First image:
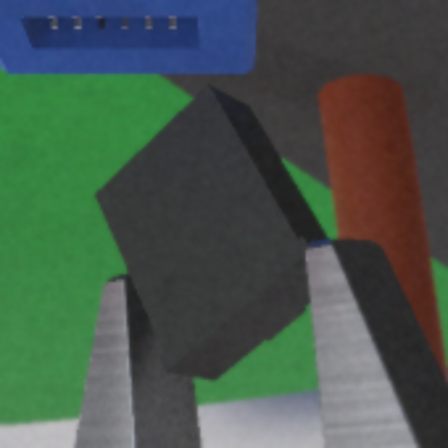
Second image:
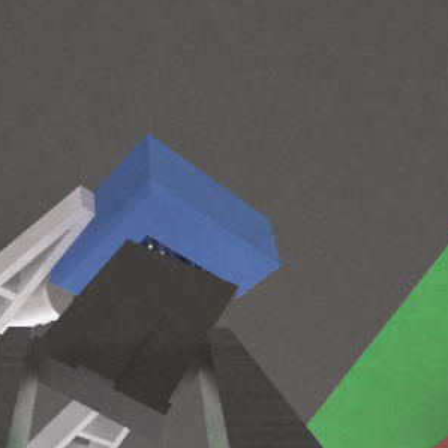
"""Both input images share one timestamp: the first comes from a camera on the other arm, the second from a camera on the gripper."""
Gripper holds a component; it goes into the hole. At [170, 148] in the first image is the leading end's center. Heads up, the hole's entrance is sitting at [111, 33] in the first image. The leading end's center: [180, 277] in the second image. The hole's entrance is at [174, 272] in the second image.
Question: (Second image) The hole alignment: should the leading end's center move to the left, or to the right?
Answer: Left
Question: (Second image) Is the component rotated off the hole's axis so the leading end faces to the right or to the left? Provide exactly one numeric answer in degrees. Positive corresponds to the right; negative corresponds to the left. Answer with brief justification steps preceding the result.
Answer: Leading end at [180, 277]
20 mm back along its center line: [120, 360]
If it were straight, that would be at [189, 373]
The difference has a component of 67.9 px to the left
At about 6.64 px/mm, that's 67.9 / 6.64 = 10.2 mm
Its rear end leans asin(10.2 / 20) = 31° that way, so its leading end points to the right
Answer: 31
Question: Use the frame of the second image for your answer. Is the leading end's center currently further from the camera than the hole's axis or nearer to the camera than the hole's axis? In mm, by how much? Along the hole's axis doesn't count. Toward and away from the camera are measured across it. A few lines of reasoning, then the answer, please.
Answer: The second image: leading end at [180, 277], hole at [174, 272]
The first image: leading end at [170, 148], hole at [111, 33]
Let g be the gap along the axis, d the offset away from the second image's camera, and s the offset to the right in the second image
s ≈ 0.9 mm
In the second image it looks 0.9 mm out along the axis: 0.71 g + 0.7 d = 0.9
In the first image it looks 14.1 mm out along the axis: 0.91 g - 0.26 d + 0.34 s = 14.1
Solving: g = 12.0 mm, d = -10.9 mm
Answer: Nearer, 10.9 mm
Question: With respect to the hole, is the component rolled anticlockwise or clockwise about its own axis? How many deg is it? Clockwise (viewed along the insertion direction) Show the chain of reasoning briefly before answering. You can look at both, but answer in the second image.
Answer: Across its leading end, its midline runs from [127, 255] to [235, 301]
Matched to the hole, that would run from [138, 233] to [219, 319]
So it's rolled about 36° anticlockwise
Answer: Anticlockwise, 36°
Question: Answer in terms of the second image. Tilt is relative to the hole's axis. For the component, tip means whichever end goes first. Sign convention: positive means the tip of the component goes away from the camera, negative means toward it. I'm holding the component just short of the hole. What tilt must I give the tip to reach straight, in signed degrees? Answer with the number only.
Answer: -4
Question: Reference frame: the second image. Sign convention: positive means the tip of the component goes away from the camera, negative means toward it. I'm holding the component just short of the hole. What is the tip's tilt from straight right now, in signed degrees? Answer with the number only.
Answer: 4
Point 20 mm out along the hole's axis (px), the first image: [104, 188]
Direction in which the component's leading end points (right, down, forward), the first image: [-0.39, -0.64, 0.65]
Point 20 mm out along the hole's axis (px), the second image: [181, 352]
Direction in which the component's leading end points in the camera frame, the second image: [0.48, -0.64, 0.60]
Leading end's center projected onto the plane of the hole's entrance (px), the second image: [175, 231]
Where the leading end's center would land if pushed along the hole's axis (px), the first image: [173, 60]
